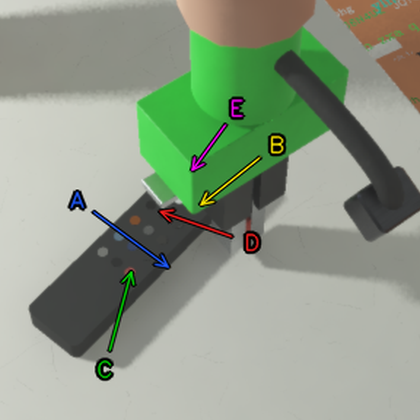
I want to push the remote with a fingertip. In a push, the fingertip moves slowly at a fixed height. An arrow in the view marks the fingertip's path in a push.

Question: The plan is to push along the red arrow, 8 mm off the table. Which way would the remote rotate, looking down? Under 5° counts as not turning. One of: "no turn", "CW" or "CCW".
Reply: CCW

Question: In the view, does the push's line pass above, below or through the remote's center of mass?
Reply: Above it

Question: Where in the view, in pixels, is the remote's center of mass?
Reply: (137, 248)

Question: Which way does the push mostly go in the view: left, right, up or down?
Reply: left
